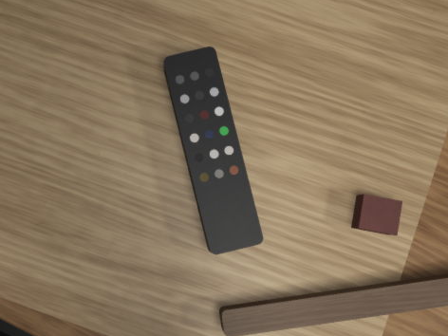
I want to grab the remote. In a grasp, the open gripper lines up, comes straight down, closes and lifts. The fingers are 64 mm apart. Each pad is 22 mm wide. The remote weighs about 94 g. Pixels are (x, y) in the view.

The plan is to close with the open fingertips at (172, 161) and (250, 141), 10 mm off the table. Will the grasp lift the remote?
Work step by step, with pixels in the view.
Way in: clear.
The fingers overlap it by 8 mm from their tips.
Width at the pads: 42 mm
Once gripped, the pads press on it head-on.
Weight: about 94 g
Center of mass: (211, 151), 1 mm horizontally from the middle of where it's gripped
The pads can hold that.
Answer: Yes
